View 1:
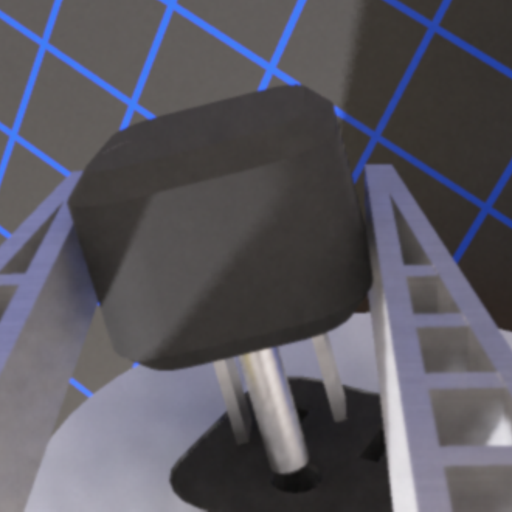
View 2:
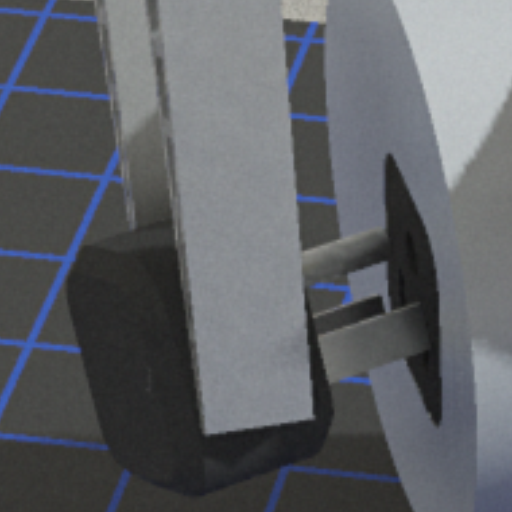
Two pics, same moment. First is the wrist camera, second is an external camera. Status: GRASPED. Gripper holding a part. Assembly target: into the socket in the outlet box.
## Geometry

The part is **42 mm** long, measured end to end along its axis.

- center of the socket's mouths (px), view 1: [316, 451]
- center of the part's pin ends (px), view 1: [292, 442]
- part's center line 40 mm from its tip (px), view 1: [205, 137]
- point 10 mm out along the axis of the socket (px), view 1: [315, 382]
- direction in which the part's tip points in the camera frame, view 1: [0.25, 0.95, 0.21]
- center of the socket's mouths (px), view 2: [412, 290]
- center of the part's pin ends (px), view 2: [396, 284]
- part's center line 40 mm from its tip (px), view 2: [131, 373]
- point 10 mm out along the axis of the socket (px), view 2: [340, 302]
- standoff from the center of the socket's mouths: 3 mm
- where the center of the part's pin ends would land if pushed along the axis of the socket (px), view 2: [415, 280]
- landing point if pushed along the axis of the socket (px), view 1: [292, 460]
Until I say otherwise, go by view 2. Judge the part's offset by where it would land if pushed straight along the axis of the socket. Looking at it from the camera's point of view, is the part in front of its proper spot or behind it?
front
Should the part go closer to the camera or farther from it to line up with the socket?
Farther
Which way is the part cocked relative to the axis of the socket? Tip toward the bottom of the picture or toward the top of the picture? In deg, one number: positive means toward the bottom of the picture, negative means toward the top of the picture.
-8
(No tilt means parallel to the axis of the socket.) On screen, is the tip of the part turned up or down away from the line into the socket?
up
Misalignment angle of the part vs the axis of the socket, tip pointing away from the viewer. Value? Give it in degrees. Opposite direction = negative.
+13
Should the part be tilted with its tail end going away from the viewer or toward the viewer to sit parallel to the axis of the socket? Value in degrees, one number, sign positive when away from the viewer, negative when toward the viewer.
+13
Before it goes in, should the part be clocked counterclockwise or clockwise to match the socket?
clockwise
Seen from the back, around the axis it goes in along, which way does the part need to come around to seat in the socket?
Clockwise
